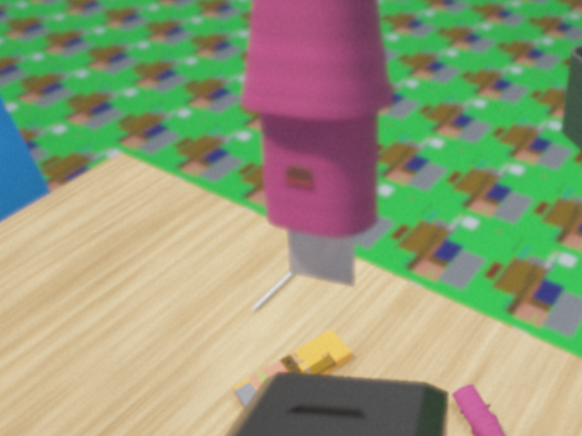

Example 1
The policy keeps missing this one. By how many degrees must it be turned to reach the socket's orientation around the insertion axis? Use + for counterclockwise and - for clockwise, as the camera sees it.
14.2°

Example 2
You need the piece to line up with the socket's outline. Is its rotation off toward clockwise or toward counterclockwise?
It's off toward clockwise.

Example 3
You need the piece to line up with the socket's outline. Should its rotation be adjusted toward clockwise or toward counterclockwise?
It should be adjusted toward counterclockwise.

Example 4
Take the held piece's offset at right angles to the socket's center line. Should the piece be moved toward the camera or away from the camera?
toward the camera

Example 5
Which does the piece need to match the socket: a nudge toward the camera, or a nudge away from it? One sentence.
It needs a nudge toward the camera.

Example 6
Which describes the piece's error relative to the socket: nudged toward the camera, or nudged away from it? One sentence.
It's nudged away from the camera.

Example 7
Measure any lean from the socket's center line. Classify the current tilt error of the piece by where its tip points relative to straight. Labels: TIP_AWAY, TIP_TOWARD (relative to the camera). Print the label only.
TIP_AWAY

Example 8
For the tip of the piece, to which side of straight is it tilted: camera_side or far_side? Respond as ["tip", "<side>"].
["tip", "far_side"]

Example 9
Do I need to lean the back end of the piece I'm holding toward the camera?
No.
